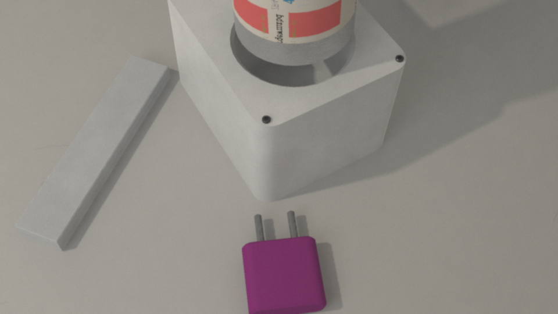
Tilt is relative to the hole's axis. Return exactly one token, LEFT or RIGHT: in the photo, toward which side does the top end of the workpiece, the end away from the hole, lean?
LEFT
